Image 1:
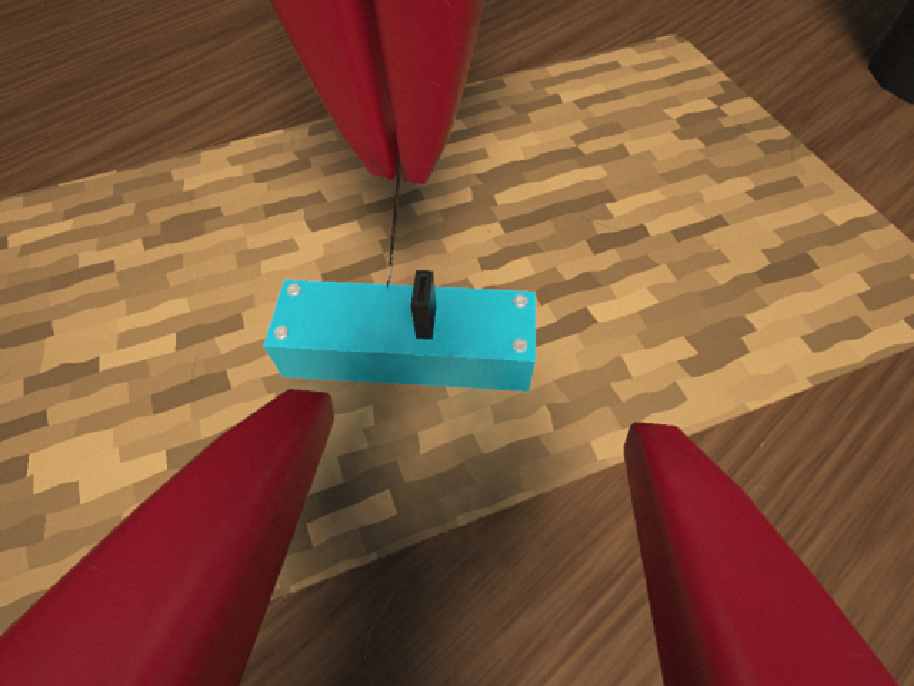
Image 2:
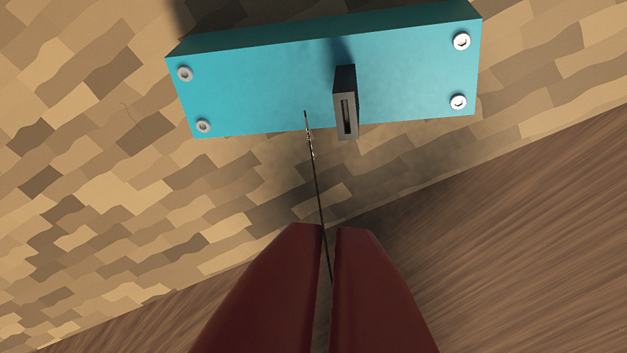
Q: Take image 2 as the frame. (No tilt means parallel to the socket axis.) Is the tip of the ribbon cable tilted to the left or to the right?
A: The tip is tilted to the left.
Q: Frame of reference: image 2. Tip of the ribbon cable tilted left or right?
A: Left
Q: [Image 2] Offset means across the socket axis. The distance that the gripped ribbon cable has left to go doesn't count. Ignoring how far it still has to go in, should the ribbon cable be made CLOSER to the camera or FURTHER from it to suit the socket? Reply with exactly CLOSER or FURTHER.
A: CLOSER
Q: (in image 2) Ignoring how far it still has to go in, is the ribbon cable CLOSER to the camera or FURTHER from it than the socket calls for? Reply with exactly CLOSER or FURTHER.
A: FURTHER
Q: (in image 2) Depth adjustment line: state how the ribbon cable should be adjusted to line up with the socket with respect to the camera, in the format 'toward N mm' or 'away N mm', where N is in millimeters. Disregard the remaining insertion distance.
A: toward 2 mm
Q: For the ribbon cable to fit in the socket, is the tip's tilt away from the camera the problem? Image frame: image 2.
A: Yes
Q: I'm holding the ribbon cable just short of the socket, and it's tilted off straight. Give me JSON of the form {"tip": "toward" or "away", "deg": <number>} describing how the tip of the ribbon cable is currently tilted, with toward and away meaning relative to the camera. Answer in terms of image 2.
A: {"tip": "away", "deg": 3}
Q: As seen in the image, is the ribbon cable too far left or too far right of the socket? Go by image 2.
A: Too far left
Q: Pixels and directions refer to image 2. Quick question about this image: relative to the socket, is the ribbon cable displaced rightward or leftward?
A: It's displaced leftward.
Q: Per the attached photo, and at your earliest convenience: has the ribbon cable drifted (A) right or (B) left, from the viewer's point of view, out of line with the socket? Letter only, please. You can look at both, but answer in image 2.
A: B
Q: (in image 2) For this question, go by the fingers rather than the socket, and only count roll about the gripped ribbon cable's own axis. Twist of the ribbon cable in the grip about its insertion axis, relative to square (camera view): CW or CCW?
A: CCW
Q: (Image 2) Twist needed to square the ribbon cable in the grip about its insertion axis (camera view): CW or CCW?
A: CW
